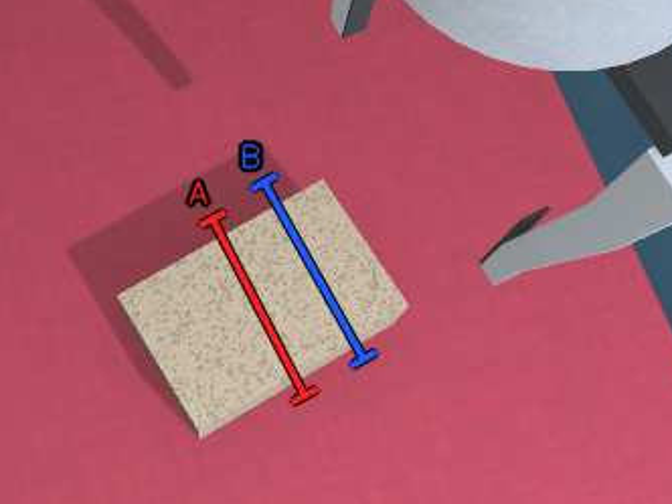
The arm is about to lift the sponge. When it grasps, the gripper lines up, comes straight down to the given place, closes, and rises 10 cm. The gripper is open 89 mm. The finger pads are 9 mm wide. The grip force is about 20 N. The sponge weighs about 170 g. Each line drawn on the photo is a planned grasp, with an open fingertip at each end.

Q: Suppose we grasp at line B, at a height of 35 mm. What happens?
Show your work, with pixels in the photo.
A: Open fingertips: (264, 182) and (363, 359)
Way in: clear.
Between the pads: nothing. They close 5 mm short of it.
Answer: The fingers miss it, and close on air.
